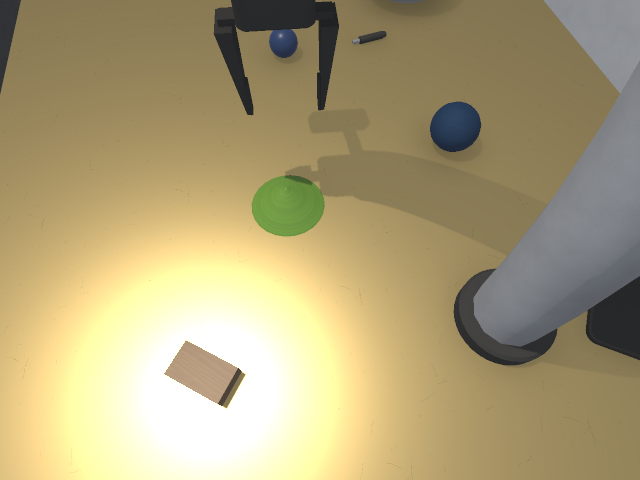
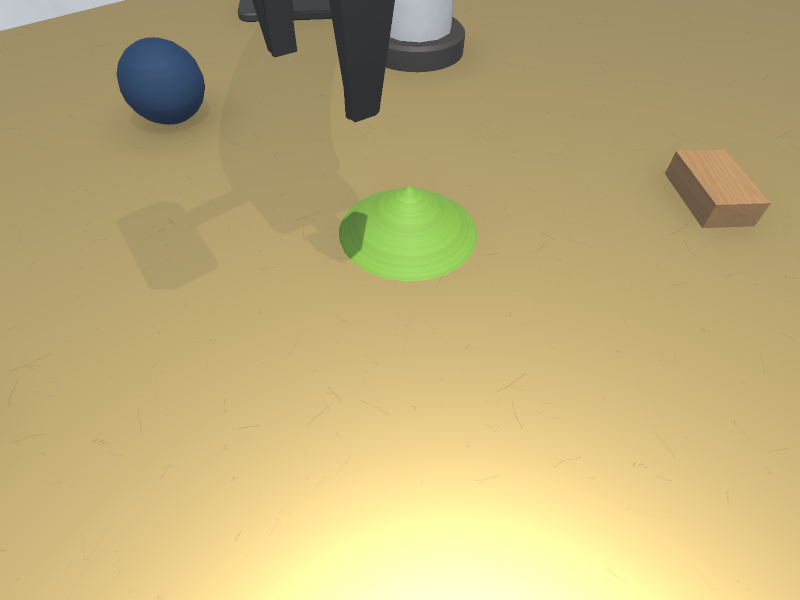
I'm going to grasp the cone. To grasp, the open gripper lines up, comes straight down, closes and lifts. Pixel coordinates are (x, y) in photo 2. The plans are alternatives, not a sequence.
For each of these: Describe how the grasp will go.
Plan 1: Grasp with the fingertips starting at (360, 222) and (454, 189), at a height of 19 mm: It slips out of the fingers as they lift.
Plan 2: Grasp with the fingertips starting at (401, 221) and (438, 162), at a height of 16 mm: A finger hits the cone on the way in.
